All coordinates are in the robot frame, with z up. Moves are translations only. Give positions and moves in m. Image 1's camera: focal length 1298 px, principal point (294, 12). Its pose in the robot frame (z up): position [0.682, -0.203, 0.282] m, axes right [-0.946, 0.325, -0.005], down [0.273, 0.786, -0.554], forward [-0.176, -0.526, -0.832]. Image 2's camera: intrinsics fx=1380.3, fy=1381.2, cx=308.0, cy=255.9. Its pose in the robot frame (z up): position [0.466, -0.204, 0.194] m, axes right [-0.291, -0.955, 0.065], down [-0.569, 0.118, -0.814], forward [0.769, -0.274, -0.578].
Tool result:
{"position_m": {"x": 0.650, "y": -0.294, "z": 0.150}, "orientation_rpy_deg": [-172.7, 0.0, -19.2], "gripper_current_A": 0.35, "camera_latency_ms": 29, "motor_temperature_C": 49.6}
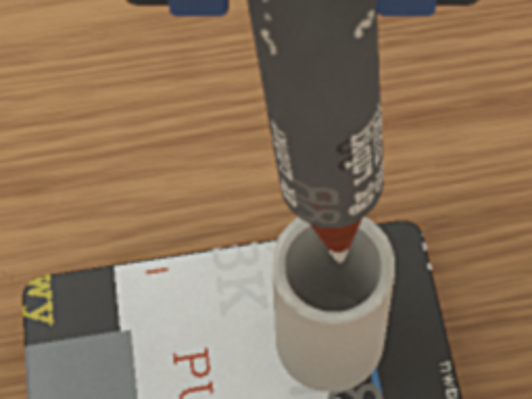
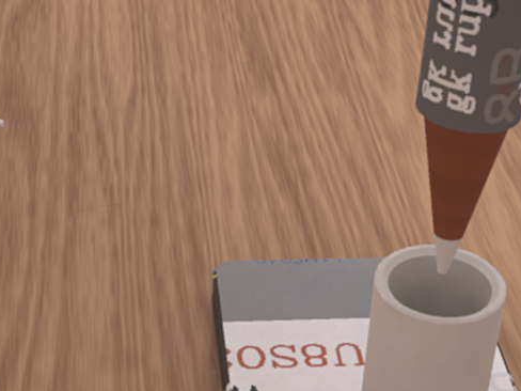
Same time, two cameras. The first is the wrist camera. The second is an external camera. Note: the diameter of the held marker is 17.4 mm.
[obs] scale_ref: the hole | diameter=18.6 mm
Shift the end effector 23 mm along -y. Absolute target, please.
{"x": 0.650, "y": -0.317, "z": 0.150}
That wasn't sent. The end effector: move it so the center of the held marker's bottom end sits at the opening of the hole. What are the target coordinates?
{"x": 0.651, "y": -0.295, "z": 0.147}
